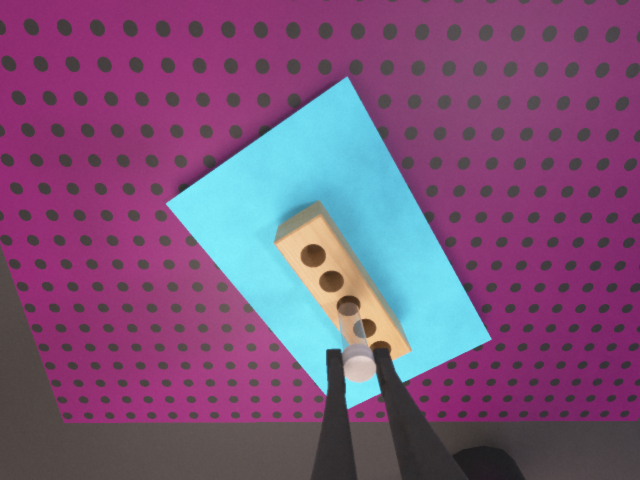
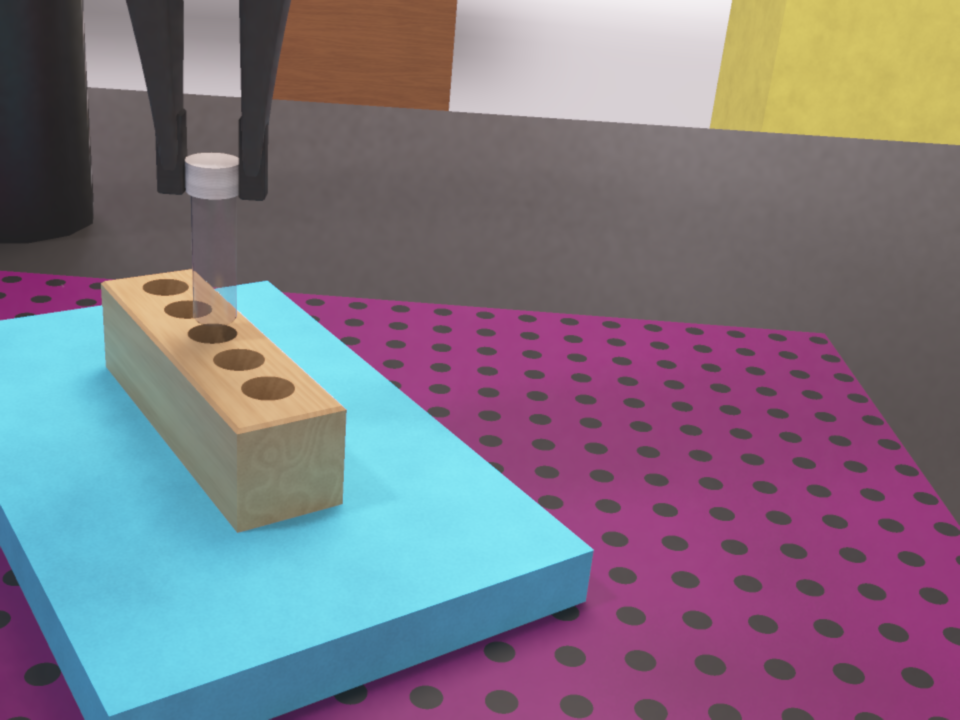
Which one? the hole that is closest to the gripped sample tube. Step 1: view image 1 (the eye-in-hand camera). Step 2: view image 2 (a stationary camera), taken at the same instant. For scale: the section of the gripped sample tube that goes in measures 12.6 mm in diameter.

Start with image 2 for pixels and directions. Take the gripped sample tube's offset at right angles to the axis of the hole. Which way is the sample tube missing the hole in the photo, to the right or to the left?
It's missing it to the right.
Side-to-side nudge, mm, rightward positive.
-0.8 mm
